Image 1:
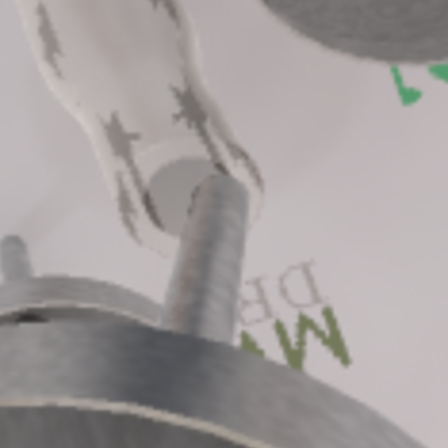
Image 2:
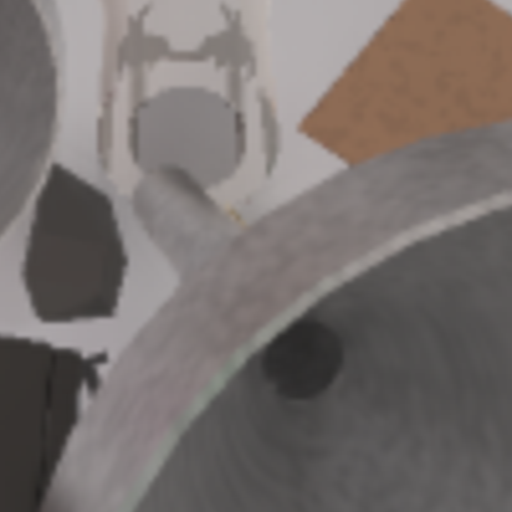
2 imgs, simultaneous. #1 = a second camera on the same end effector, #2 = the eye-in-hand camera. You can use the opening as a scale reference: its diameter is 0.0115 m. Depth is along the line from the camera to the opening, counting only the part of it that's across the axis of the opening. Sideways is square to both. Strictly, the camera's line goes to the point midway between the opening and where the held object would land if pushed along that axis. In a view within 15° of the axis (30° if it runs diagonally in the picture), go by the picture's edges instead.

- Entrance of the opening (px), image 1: (190, 198)
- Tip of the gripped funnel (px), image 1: (221, 198)
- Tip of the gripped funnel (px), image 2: (165, 199)
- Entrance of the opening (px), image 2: (187, 139)
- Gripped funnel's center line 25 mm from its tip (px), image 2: (250, 298)
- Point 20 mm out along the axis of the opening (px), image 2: (189, 235)
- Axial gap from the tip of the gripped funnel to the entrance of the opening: 6.8 mm
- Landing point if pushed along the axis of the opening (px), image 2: (165, 168)
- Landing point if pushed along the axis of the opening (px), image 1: (209, 176)
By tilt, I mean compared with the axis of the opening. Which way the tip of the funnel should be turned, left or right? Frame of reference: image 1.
It should be turned to the left.
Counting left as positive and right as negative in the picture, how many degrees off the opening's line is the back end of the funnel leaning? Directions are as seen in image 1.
18°
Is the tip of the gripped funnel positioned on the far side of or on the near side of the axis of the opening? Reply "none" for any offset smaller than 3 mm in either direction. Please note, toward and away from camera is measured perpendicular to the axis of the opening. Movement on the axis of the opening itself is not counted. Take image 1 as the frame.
none
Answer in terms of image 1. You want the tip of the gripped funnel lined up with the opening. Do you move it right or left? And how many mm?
3.3 mm left
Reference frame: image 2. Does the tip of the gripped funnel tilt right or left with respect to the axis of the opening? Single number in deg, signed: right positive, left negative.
-17
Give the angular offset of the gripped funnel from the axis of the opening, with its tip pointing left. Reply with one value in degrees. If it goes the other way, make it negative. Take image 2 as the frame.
17
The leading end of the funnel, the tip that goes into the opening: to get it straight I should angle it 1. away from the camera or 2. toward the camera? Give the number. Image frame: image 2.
2
